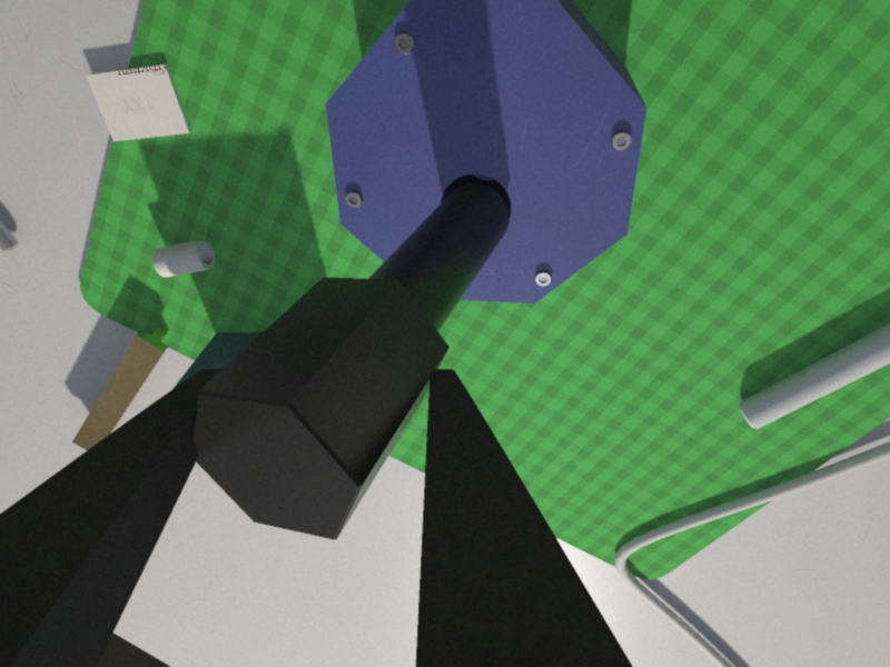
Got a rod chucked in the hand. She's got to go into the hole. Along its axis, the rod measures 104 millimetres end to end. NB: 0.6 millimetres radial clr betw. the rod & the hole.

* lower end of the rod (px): (476, 215)
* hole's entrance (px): (475, 208)
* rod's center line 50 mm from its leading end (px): (407, 301)
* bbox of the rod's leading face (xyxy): [444, 183, 509, 246]
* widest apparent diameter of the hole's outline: 71 px
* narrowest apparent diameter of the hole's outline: 66 px
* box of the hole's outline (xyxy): [440, 173, 511, 240]
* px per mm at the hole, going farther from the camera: 3.2
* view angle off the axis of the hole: 23°
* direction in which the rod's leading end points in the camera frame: [0.35, -0.53, 0.78]
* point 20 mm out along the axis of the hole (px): (468, 238)
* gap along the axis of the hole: 3 mm
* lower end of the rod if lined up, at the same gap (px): (474, 213)
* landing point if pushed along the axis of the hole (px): (477, 211)
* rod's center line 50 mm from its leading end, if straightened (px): (455, 307)
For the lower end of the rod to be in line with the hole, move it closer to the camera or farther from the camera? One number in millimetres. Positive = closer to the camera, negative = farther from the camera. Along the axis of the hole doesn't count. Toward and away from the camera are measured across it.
1
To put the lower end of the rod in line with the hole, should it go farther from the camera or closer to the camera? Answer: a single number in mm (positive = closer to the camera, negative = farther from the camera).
1
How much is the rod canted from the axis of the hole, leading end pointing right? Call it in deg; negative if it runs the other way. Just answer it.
13
